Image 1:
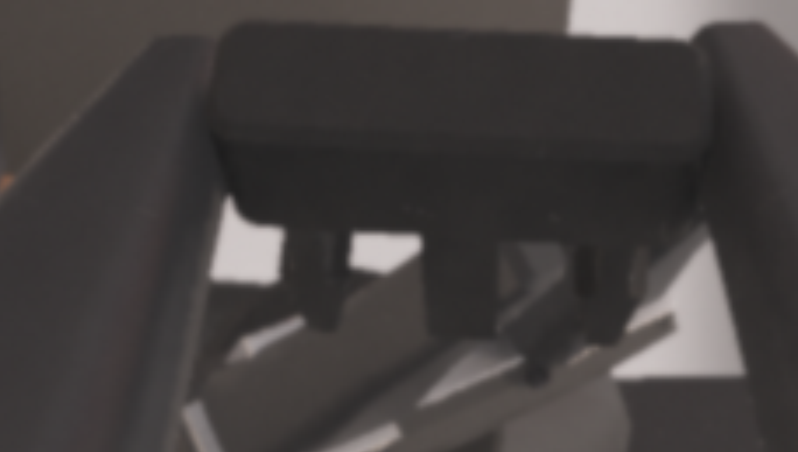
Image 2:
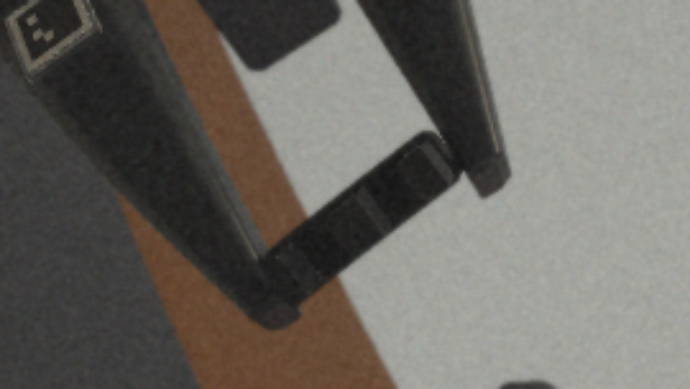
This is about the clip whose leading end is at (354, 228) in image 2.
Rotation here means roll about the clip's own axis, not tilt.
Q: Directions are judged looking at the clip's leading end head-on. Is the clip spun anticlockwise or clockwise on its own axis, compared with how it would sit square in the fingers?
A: Anticlockwise

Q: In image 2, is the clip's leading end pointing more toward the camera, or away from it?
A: Toward
